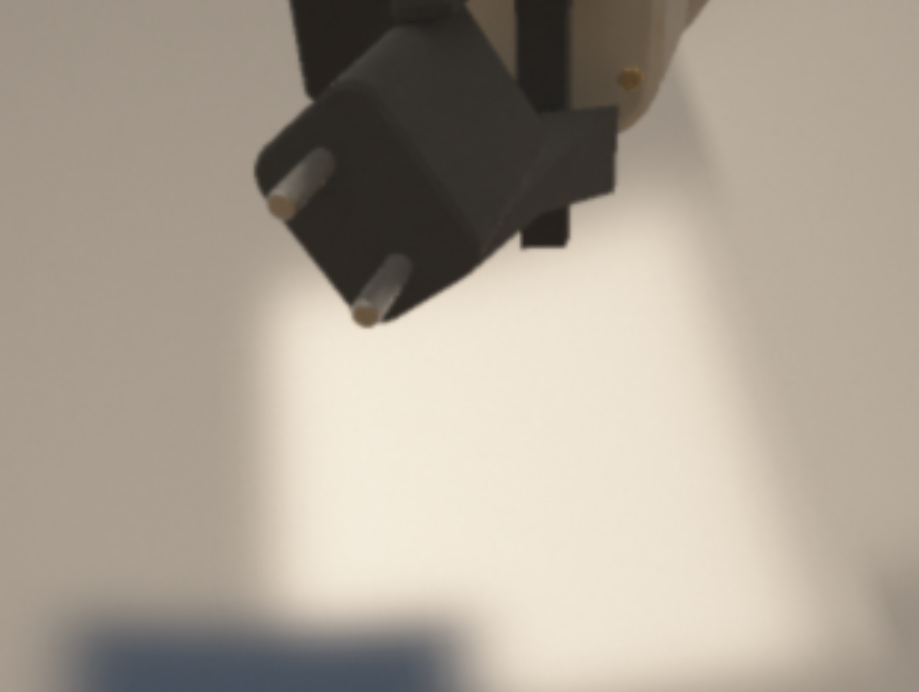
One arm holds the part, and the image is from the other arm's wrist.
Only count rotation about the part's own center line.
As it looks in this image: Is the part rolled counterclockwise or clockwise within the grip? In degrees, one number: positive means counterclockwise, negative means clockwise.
31

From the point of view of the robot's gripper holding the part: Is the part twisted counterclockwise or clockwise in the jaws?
Clockwise

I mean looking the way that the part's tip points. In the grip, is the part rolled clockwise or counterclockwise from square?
Clockwise

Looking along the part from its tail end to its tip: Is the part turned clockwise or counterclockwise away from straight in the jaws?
Clockwise
